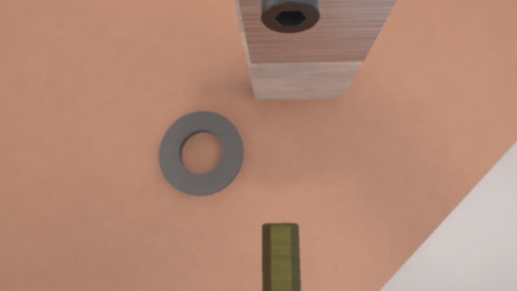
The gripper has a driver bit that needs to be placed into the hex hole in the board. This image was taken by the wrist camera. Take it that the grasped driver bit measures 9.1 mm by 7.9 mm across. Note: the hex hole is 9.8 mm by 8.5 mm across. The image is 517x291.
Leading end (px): (280, 223)
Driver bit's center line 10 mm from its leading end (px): (281, 268)
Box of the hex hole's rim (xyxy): [275, 11, 305, 26]
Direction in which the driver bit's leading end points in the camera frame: [-0.01, -0.94, 0.33]
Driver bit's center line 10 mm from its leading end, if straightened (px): (281, 268)
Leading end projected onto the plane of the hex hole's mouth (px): (276, 19)
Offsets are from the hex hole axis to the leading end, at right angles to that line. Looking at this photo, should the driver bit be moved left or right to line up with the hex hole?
It should be moved right.
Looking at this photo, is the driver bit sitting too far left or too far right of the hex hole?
It's sitting too far left.
